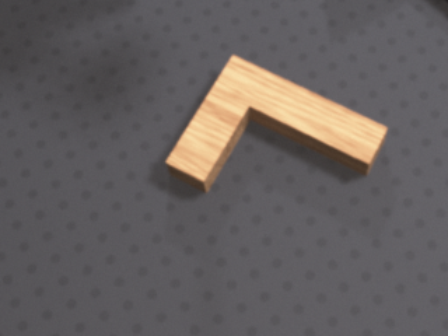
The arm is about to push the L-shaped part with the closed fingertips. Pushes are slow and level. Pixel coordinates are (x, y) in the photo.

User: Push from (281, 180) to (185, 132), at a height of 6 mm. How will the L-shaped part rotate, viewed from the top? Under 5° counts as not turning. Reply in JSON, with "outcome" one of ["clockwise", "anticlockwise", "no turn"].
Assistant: {"outcome": "clockwise"}
